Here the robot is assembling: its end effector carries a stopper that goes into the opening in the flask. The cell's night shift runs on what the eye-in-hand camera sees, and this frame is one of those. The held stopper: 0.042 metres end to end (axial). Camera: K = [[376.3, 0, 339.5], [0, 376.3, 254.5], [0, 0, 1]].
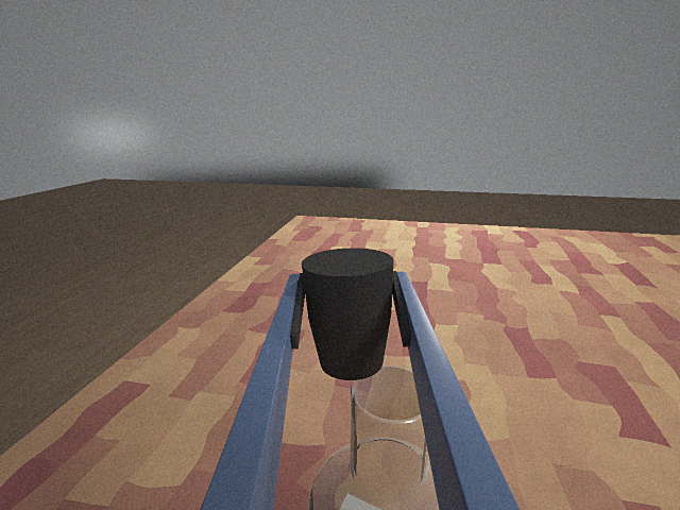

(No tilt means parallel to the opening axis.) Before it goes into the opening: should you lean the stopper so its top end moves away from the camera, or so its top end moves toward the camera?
toward
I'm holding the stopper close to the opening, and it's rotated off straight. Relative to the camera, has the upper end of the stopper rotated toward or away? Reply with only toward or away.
away
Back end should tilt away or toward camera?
toward
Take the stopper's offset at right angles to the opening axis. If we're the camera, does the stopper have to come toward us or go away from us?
away from us
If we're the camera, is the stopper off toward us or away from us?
toward us
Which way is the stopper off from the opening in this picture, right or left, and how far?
Left, 16.8 mm
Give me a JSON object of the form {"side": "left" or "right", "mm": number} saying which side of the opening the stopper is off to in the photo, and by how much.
{"side": "left", "mm": 16.8}
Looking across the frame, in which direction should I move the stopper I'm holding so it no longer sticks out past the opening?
To the right.
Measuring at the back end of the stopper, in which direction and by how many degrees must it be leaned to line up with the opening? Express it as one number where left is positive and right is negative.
-3°
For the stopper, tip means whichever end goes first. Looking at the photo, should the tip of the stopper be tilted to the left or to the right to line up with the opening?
To the left.
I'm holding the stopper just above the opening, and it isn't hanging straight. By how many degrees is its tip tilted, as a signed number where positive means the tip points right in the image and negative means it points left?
3°
